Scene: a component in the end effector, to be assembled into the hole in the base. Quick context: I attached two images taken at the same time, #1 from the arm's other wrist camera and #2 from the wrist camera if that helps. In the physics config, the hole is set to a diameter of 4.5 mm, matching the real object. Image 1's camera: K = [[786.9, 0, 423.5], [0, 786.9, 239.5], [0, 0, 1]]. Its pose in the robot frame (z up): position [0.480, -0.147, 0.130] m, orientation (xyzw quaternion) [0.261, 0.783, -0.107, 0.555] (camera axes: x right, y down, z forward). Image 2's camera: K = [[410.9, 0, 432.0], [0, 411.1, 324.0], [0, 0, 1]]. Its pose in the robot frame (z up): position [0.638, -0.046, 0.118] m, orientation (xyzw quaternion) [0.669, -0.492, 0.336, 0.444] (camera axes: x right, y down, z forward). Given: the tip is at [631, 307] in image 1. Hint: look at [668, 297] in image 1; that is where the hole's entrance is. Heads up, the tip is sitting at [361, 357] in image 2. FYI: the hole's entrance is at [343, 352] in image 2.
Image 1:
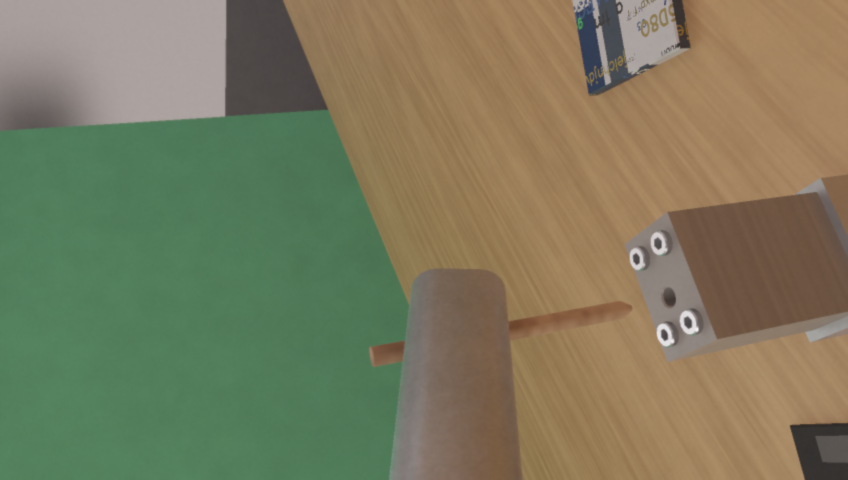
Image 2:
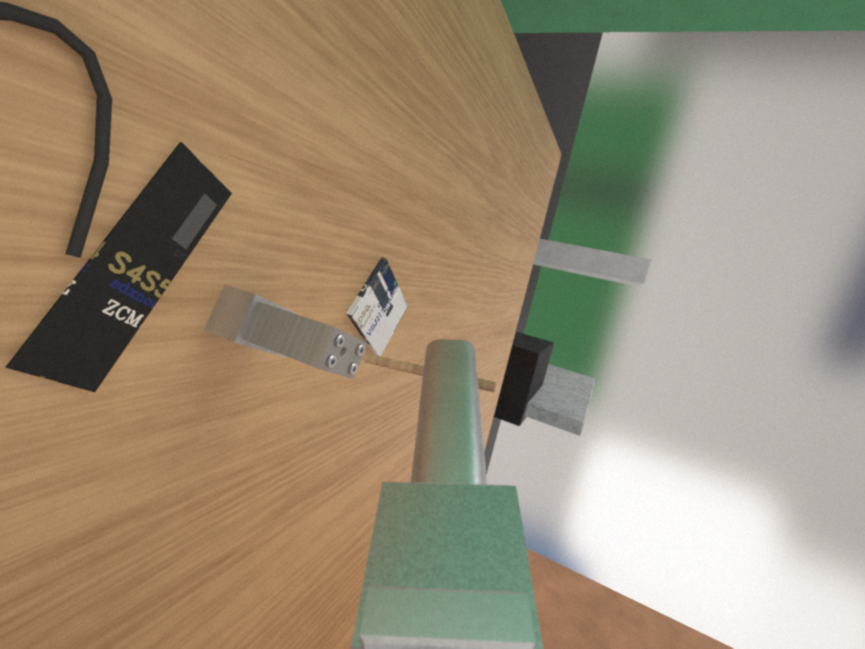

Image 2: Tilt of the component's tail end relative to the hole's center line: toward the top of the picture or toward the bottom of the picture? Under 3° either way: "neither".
Up

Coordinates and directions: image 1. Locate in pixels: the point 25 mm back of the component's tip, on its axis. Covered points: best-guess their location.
[527, 327]

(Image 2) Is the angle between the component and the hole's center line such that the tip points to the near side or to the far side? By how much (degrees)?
1.3° to the near side

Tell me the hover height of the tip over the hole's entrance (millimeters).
9.9

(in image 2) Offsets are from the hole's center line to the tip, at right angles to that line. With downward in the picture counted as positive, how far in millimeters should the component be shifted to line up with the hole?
+0.7 mm

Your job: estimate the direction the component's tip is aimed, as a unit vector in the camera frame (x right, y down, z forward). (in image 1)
[0.95, -0.14, 0.26]

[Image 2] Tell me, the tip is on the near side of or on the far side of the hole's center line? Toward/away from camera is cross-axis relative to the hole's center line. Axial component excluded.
Near side

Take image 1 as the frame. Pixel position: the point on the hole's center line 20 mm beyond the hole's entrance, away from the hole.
[593, 310]

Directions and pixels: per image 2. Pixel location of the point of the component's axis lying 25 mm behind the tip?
[414, 368]

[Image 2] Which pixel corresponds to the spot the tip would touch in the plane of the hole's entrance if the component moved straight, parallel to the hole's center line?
[343, 350]

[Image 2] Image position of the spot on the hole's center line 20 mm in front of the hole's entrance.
[381, 365]

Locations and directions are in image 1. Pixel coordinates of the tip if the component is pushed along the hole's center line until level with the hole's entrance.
[667, 301]
